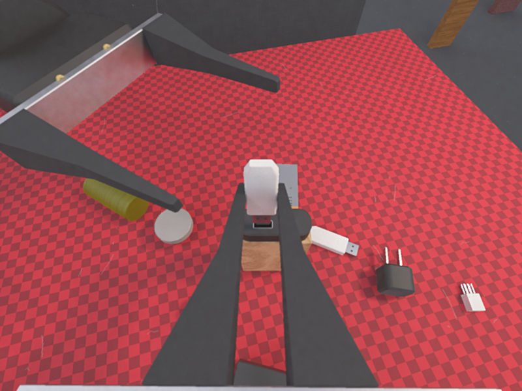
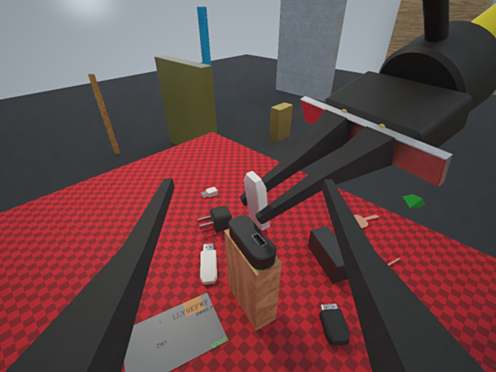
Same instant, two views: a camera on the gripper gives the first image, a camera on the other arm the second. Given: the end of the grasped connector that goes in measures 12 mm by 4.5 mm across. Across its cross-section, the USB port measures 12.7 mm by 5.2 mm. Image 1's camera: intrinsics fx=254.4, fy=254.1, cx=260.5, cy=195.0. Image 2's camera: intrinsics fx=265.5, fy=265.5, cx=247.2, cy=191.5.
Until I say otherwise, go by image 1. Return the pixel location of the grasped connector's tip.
(261,220)

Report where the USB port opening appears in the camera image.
(262,224)

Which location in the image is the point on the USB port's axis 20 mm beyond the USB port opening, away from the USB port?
(263,211)

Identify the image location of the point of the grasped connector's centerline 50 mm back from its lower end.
(261,168)

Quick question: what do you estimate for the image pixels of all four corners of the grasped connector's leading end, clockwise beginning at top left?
(252,217), (270,217), (270,223), (252,223)

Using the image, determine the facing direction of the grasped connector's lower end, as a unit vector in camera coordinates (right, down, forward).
[0.01, 0.61, 0.80]

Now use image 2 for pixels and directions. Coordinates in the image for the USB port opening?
(259,239)

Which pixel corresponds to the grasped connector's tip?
(260,232)

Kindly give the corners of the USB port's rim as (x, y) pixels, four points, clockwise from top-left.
(252,235), (257,233), (266,243), (260,246)

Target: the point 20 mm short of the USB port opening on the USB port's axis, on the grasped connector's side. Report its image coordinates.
(259,220)

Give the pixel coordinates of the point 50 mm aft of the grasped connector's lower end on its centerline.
(254,181)

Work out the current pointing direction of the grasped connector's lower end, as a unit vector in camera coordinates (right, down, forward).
[0.12, 0.75, 0.65]

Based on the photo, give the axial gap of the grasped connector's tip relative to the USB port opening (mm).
8.4 mm

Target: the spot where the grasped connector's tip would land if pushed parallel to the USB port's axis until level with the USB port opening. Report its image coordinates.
(260,240)

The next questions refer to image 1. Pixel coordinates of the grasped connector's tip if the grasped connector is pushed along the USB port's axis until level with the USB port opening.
(261,225)

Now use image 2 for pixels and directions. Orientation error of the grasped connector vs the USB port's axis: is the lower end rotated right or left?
right

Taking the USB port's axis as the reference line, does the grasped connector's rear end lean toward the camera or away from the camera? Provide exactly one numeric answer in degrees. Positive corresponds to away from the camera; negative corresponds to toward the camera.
-5

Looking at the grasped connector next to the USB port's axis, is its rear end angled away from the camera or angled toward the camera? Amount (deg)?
toward, 5 degrees

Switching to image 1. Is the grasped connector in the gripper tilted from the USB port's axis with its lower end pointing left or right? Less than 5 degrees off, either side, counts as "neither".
neither

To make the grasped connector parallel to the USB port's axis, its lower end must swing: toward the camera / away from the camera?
away

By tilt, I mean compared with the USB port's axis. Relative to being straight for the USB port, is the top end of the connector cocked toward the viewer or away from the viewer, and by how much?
Away from the viewer, 8°
